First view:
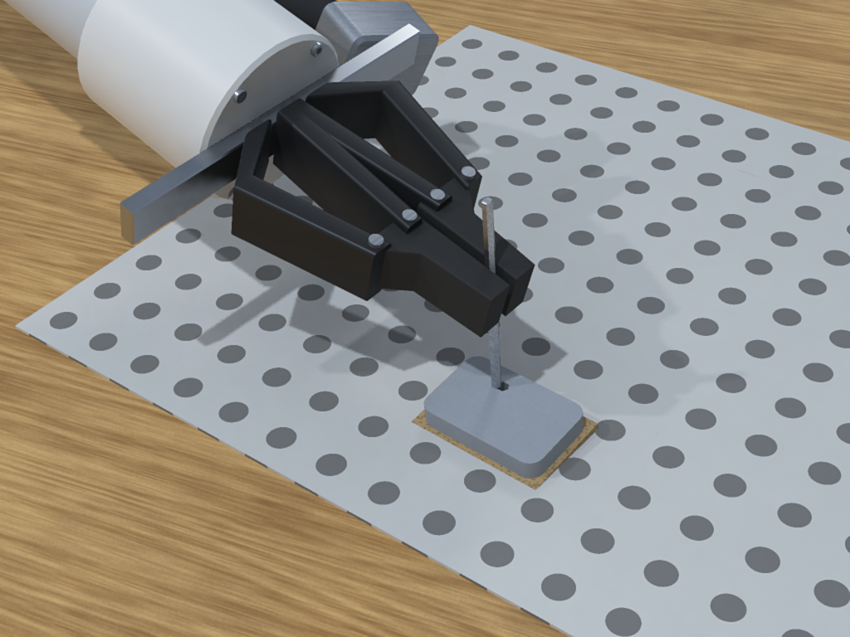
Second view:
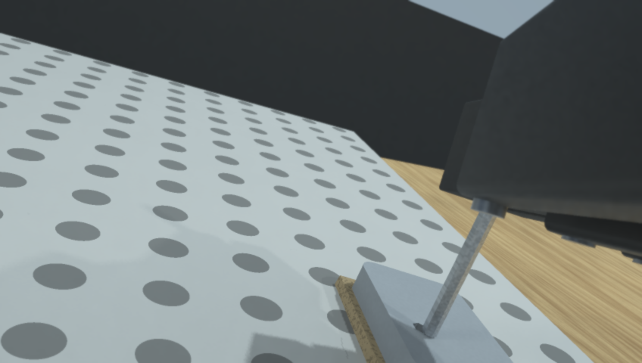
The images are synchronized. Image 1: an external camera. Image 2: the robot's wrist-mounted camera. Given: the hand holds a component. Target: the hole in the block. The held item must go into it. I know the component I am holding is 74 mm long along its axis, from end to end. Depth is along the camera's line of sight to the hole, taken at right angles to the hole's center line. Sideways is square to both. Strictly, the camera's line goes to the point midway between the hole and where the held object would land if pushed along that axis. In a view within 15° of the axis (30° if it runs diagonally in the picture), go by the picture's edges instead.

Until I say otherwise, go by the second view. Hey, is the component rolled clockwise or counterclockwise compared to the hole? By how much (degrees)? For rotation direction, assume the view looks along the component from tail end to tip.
Unclear from this view: probably between 20 deg clockwise and 9 deg counterclockwise. A closer look or another angle would help.

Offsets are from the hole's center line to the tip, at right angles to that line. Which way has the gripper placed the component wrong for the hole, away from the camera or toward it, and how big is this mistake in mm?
Toward the camera, 1 mm.

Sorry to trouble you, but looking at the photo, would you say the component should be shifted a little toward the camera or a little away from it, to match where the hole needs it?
away

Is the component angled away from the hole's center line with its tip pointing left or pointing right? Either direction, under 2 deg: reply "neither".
neither

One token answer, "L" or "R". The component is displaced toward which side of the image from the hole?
R

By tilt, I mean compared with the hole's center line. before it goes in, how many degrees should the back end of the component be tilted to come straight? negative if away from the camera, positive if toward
-2°

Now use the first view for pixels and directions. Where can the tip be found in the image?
(496, 385)

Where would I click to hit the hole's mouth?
(502, 386)

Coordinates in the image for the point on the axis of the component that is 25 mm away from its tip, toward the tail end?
(493, 327)

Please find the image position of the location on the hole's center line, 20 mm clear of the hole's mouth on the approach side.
(499, 342)

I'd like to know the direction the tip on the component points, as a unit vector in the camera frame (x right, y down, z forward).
[0.07, 0.75, 0.65]

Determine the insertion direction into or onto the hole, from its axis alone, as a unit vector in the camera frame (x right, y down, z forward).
[0.09, 0.73, 0.68]

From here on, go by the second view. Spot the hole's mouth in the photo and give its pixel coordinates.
(421, 328)

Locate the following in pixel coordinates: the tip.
(428, 333)

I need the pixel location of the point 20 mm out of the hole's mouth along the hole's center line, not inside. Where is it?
(463, 249)

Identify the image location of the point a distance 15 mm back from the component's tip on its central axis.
(458, 274)

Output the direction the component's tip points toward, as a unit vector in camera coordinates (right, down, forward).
[-0.36, 0.89, 0.27]

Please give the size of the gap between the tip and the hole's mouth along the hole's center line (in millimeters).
0

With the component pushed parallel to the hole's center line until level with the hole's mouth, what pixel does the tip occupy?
(428, 334)

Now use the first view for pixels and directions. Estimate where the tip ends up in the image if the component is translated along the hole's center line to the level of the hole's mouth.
(496, 385)

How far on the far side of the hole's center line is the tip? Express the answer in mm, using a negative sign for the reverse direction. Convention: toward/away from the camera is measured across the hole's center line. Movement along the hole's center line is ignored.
1

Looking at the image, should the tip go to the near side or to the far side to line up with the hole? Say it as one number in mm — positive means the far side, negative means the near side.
-1
